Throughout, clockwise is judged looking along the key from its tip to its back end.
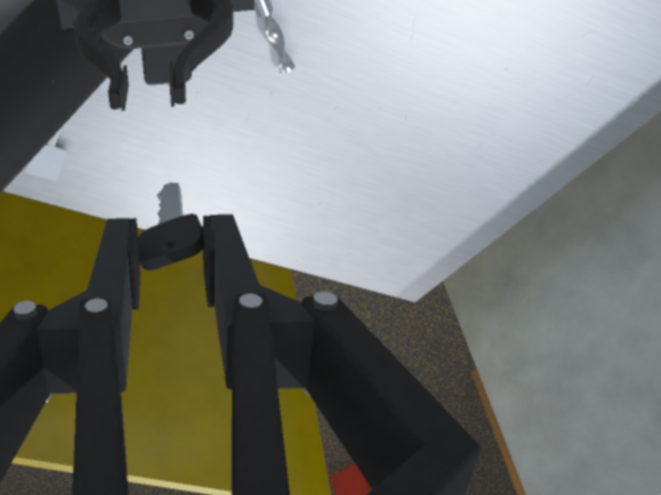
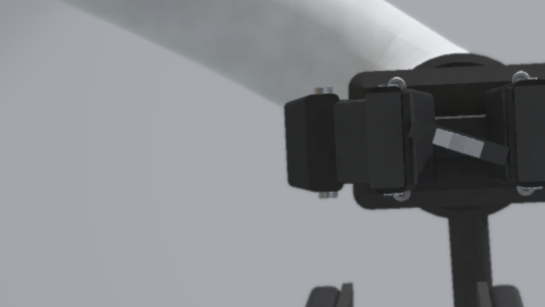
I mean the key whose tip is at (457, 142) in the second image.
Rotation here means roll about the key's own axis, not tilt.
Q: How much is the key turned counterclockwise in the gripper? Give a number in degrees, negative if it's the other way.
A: -20
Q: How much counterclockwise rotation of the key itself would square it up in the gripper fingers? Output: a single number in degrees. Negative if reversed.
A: 20
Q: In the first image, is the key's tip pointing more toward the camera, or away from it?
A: away
